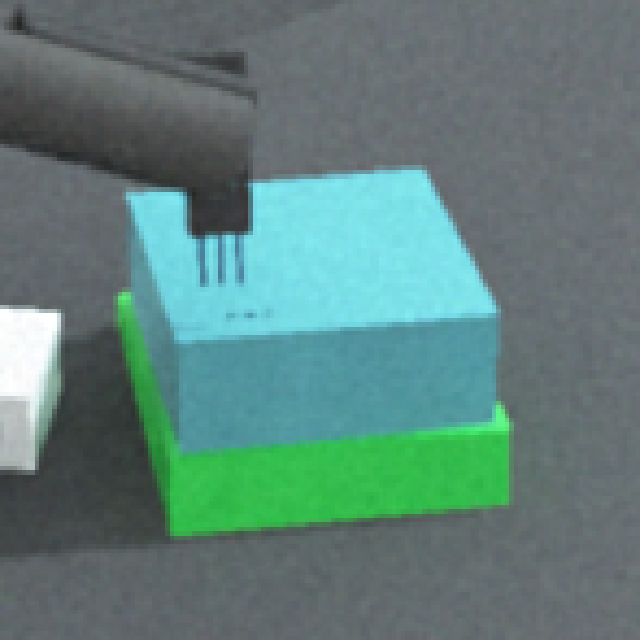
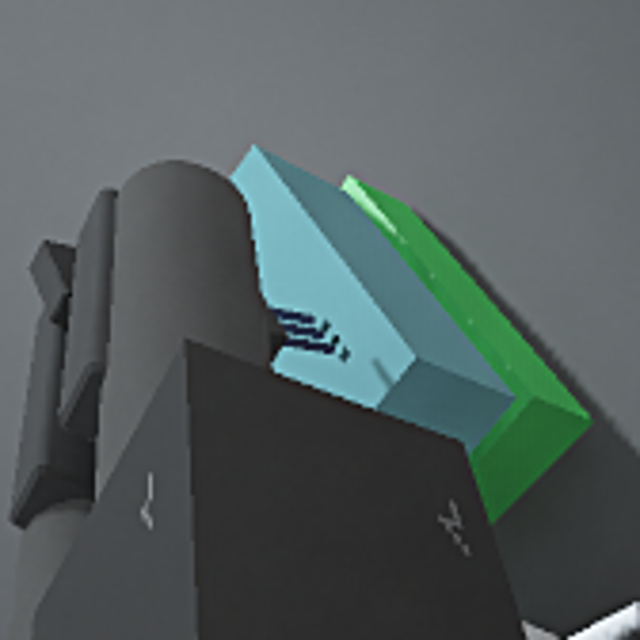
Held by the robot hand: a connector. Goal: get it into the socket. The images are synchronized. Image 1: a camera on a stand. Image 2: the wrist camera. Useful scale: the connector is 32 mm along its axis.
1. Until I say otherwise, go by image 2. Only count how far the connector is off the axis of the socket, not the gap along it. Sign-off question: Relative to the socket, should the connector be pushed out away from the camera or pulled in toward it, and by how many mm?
Out away from the camera, 4.4 mm
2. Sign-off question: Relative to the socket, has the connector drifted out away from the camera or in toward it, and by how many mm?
In toward the camera, 4.4 mm
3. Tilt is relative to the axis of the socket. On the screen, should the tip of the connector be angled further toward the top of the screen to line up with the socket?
No
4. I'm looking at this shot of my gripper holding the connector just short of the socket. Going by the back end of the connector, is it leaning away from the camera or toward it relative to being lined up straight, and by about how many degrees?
Away from the camera, 4°
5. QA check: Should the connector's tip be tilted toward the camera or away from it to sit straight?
The tip should be tilted 4° away from the camera.
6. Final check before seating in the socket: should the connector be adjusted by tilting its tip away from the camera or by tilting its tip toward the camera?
It should be adjusted by tilting its tip 4° away from the camera.
